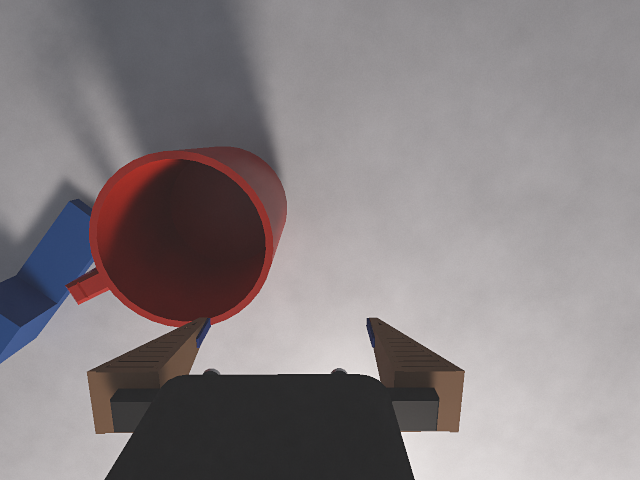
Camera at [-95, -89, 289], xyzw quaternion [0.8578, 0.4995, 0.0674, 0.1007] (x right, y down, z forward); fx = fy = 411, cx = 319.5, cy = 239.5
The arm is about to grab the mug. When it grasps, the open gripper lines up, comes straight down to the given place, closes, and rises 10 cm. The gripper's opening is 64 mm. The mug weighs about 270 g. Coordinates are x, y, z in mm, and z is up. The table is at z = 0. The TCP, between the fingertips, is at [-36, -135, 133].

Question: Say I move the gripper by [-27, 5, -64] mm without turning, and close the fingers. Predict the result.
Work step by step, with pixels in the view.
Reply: Open fingertips: [219, 228] and [336, 228]
Their height above the table: 69 mm
Way in: clear.
The fingers overlap it by 35 mm from their tips.
Width at the pads: 3 mm
Once gripped, the pads press on it head-on.
Weight: about 270 g
Center of mass: [203, 223], 46 mm horizontally from the middle of where it's gripped
The pads can hold that.
Answer: It's held firmly, and lifts cleanly.
